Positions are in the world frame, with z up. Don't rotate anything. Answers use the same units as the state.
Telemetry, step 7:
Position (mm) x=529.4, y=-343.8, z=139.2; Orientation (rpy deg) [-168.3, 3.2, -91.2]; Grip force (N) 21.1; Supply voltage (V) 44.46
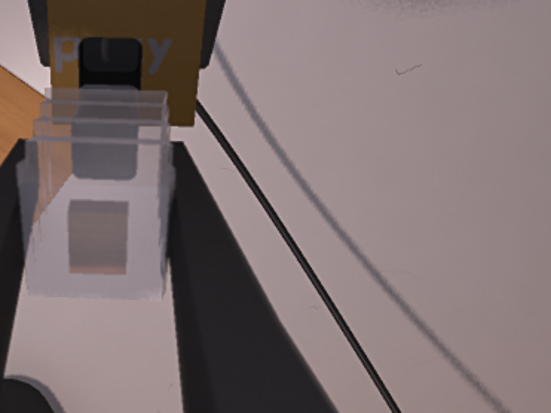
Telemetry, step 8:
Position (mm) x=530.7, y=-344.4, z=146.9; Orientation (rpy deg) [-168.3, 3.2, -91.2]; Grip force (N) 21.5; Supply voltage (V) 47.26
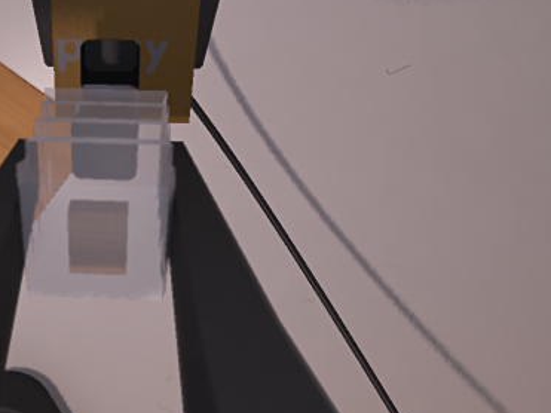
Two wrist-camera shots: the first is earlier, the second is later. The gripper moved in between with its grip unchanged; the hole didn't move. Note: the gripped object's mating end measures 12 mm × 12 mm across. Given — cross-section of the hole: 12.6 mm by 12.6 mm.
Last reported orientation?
[-168.3, 3.2, -91.2]
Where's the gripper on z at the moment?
146.9
